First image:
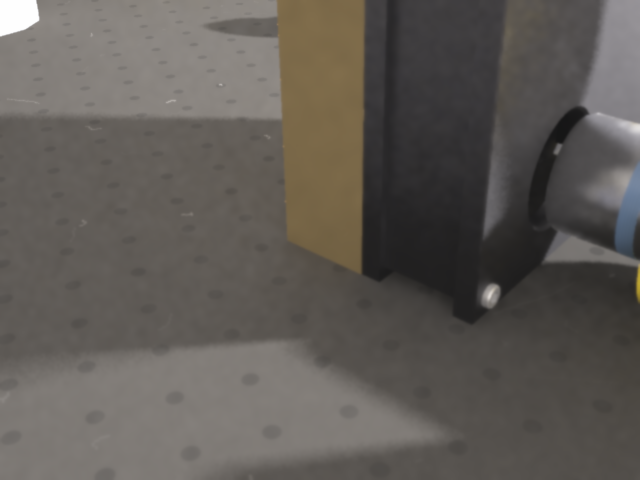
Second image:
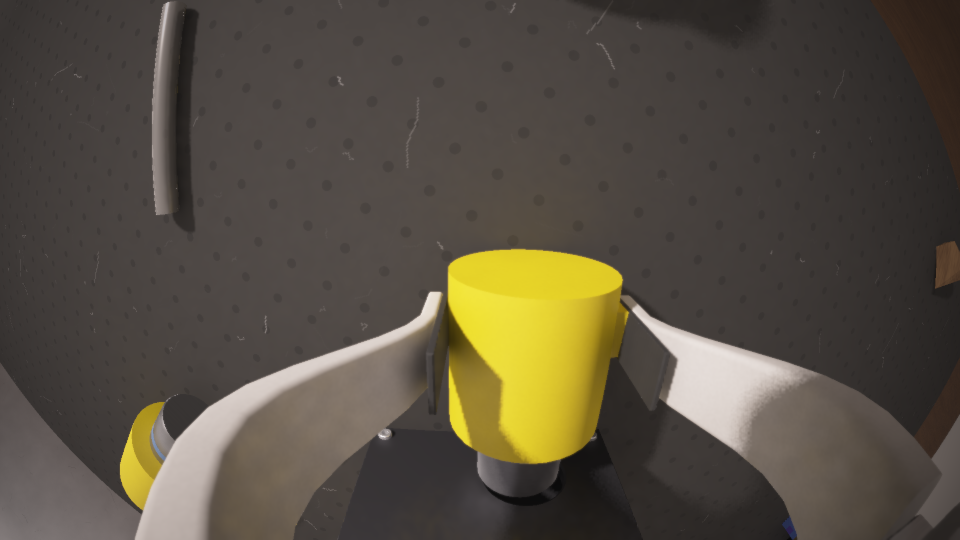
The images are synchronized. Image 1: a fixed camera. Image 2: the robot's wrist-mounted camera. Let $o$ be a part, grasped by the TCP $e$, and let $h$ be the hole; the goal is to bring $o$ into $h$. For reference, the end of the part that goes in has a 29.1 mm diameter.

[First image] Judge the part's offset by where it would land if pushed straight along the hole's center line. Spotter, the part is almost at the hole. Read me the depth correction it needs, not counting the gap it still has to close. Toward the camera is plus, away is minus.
+3 mm
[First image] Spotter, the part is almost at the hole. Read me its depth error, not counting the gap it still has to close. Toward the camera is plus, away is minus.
-3 mm
